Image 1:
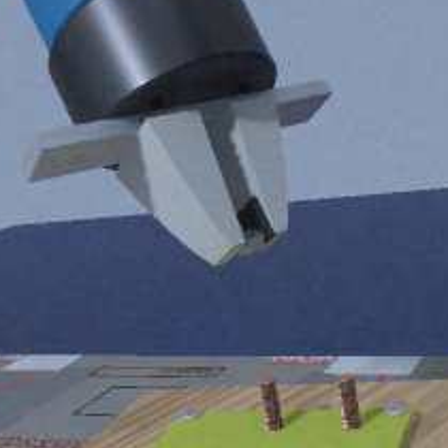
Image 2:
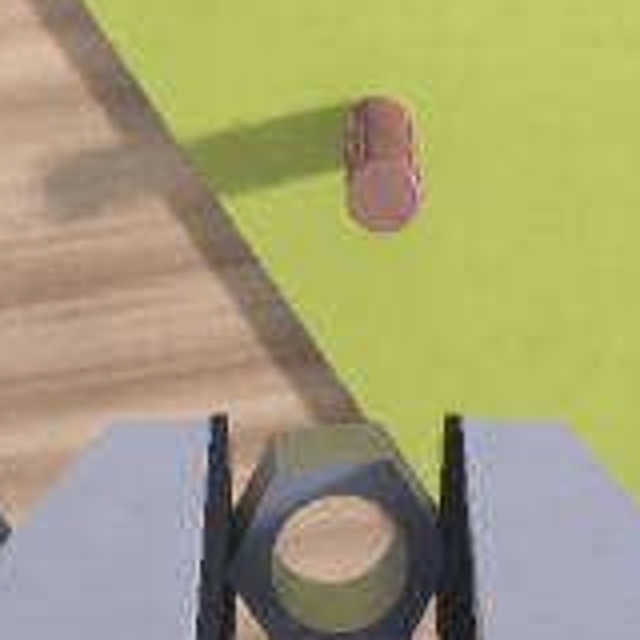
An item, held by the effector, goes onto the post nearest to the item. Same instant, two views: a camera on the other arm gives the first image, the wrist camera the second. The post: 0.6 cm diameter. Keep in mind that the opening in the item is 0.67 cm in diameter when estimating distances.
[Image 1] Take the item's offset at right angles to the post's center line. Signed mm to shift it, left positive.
2.4 mm
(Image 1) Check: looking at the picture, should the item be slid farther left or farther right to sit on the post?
Farther left
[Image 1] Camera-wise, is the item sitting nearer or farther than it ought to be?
farther
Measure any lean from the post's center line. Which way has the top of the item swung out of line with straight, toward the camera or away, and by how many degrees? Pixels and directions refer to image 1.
Toward the camera, 6°
